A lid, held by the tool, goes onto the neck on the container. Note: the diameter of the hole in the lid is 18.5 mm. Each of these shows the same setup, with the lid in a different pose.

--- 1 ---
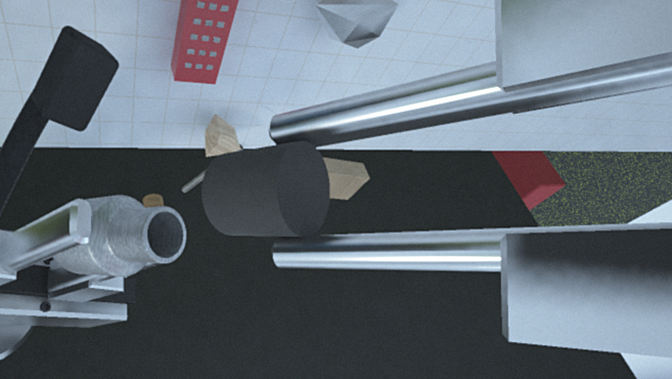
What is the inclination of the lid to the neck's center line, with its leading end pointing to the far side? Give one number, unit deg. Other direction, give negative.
3

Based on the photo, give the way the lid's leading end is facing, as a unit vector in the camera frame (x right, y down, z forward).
[-0.74, -0.03, 0.67]

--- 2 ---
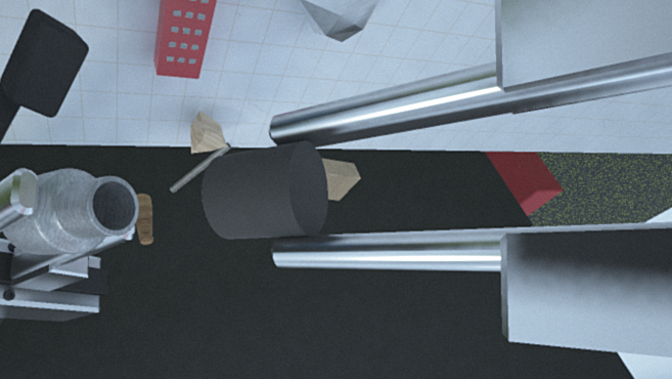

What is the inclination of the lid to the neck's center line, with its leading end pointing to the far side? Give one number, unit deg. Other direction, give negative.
-6

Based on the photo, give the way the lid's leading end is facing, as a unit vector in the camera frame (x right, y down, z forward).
[-0.84, 0.03, 0.55]

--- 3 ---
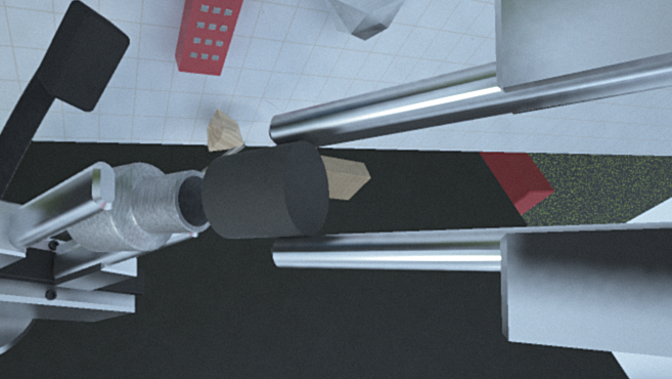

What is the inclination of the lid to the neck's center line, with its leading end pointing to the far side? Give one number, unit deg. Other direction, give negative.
0

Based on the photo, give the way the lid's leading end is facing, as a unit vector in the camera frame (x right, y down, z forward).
[-0.80, 0.02, 0.60]

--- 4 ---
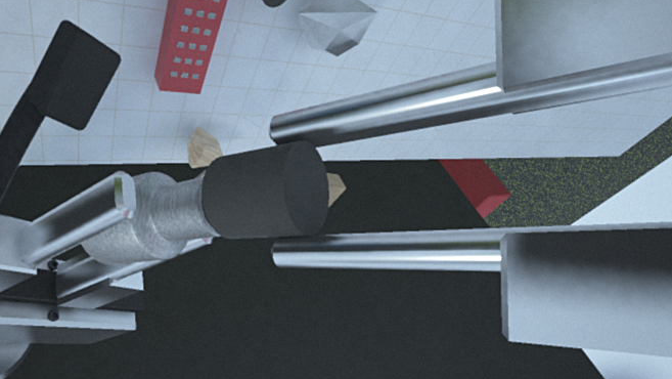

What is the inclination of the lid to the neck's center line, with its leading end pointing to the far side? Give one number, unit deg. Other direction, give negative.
5

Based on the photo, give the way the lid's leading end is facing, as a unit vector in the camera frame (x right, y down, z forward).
[-0.80, 0.02, 0.60]
